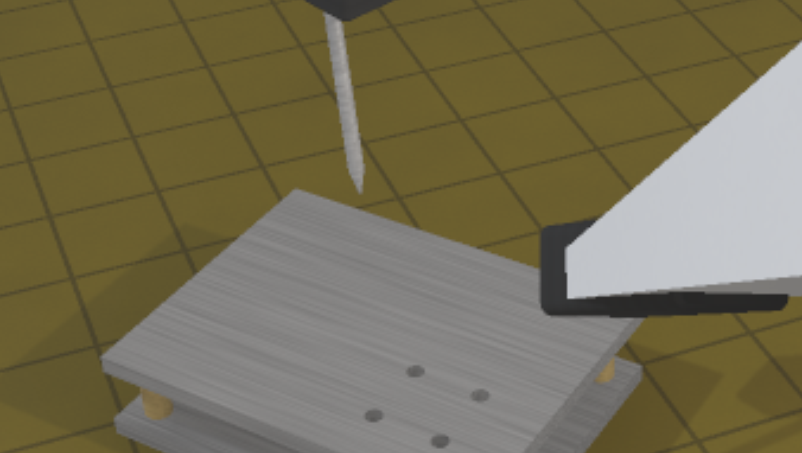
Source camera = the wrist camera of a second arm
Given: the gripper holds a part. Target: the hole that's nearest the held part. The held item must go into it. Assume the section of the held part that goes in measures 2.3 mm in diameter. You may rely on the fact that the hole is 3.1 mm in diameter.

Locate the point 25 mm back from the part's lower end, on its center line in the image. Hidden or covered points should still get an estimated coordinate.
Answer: (333,20)
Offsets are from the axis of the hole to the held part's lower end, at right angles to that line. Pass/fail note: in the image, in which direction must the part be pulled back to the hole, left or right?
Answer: Left
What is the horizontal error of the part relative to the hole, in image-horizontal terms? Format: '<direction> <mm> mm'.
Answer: right 0.8 mm
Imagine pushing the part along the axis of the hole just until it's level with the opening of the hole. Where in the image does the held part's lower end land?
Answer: (378,411)
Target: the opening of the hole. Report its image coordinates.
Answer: (373,415)
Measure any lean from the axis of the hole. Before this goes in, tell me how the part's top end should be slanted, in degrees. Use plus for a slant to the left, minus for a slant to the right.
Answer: -4°
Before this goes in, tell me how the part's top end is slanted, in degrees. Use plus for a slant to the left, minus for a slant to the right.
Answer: +4°
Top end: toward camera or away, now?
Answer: away
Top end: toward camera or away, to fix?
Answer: toward
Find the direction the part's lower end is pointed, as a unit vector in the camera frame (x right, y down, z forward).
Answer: [0.12, 0.94, 0.32]
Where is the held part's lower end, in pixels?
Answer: (360,192)
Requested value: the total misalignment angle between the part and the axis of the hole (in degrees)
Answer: 22°
